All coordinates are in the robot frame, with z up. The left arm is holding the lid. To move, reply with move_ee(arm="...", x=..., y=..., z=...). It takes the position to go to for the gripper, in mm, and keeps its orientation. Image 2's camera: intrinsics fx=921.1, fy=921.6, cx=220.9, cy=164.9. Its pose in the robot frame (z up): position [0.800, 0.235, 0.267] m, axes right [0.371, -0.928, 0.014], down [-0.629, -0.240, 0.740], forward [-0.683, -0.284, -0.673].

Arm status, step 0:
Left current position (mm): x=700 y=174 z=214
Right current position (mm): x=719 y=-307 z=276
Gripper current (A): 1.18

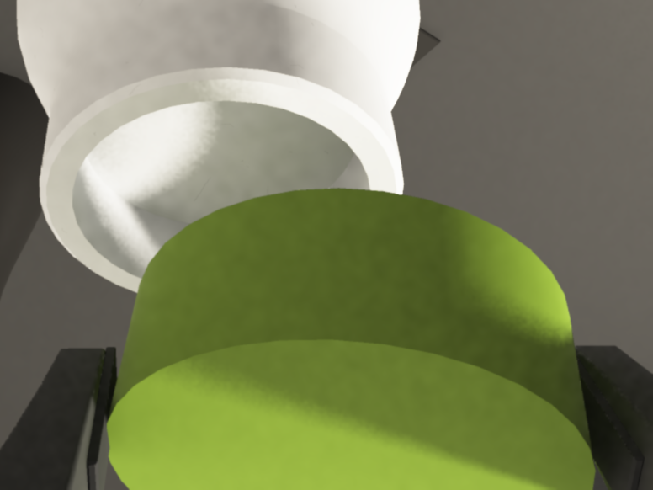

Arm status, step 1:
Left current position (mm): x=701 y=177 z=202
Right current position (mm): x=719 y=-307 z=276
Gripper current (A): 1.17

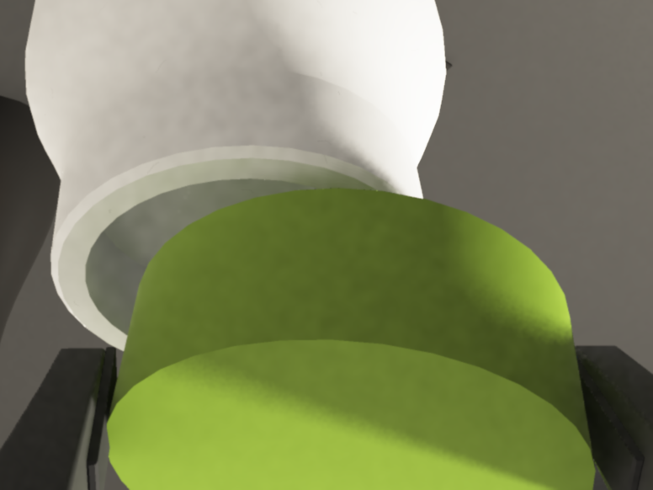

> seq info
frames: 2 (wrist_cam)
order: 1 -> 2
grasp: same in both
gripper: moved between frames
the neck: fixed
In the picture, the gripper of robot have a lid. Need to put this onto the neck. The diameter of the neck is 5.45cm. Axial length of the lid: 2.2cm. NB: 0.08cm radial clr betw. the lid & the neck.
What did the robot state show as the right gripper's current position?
x=719 y=-307 z=276
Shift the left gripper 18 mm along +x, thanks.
move_ee(arm="left", x=719, y=177, z=202)
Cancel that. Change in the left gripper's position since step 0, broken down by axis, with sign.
x=1 y=3 z=-12
